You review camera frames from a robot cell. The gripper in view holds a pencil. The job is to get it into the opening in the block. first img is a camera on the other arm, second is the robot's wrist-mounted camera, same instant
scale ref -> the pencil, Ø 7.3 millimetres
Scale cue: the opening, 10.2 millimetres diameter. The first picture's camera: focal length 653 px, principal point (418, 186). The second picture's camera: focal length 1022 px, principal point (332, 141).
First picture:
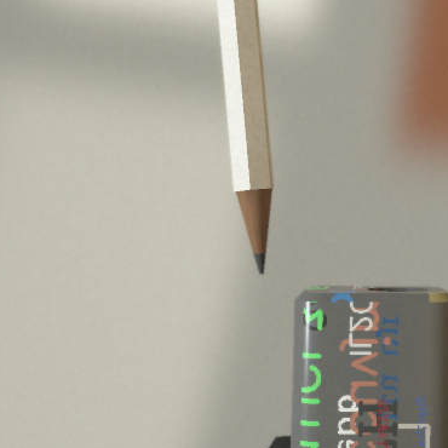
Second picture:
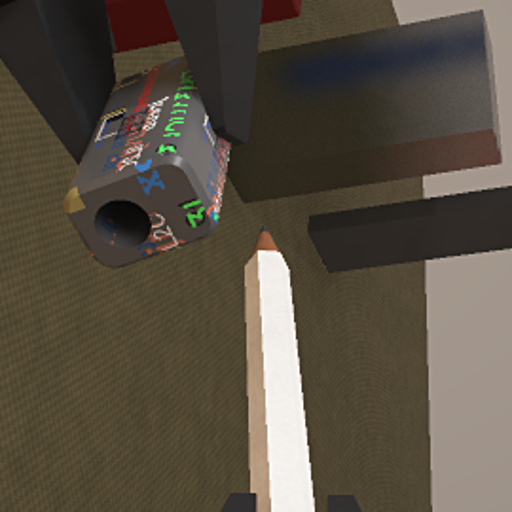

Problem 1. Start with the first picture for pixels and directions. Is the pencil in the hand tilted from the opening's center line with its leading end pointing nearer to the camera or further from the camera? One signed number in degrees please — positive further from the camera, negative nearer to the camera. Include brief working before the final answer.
Leading end at (261, 274)
30 mm back along its center line: (246, 104)
If it were straight, that would be at (266, 105)
The difference has a component of 1.8 px nearer to the camera
At about 1.32 px/mm, that's 1.8 / 1.32 = 1.4 mm
Its tail end leans asin(1.4 / 30) = 3° that way, so its leading end points further from the camera
So: 3
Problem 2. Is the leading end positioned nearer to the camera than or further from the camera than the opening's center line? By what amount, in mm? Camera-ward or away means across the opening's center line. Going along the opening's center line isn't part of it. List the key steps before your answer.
The first picture: leading end at (261, 274), opening at (397, 289)
The second picture: leading end at (264, 227), opening at (122, 224)
Let g be the gap along the axis, d the offset away from the first picture's camera, and s the offset to the right in the first picture
s ≈ -22.8 mm
In the first picture it looks 2.4 mm out along the axis: 1.0 g + 0.07 d + 0.01 s = 2.4
In the second picture it looks 23.6 mm across the axis (right is positive): 0.72 d - 0.69 s = 23.6
Solving: g = 1.9 mm, d = 10.9 mm
So: further, 10.9 mm
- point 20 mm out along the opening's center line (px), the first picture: (399, 167)
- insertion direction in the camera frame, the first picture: [-0.01, 1.00, -0.09]
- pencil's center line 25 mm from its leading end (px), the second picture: (268, 300)
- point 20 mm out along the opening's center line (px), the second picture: (101, 289)
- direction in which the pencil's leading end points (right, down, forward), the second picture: [-0.09, -0.37, 0.92]
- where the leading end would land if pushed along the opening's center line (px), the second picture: (264, 222)
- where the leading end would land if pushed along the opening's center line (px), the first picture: (261, 284)
